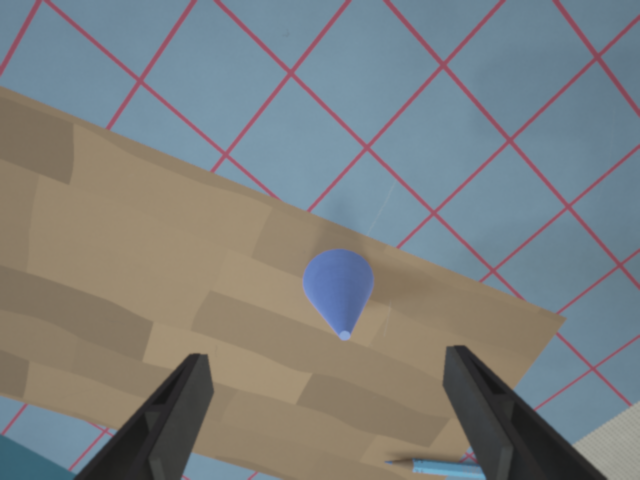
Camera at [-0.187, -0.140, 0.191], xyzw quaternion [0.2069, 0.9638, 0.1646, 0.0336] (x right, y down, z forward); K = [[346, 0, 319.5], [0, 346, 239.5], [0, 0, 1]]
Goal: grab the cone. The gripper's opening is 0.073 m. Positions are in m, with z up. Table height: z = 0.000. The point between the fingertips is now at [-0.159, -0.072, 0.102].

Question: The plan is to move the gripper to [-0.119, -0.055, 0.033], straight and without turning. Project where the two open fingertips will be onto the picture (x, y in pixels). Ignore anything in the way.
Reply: [199, 331] and [336, 327]

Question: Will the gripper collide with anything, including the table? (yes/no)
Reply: yes

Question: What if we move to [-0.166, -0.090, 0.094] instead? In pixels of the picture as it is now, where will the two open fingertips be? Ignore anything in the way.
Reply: [208, 303] and [438, 296]

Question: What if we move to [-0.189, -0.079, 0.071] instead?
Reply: [294, 274] and [485, 268]

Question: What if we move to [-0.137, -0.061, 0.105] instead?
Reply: [165, 427] and [390, 420]

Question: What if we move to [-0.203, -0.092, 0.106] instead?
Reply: [311, 270] and [583, 261]

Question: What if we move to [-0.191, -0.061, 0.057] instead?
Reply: [318, 293] and [486, 288]

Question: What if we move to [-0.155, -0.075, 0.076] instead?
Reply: [217, 323] and [406, 317]

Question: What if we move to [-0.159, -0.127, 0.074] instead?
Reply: [154, 195] and [366, 187]

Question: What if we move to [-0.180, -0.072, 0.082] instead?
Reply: [277, 315] and [479, 309]
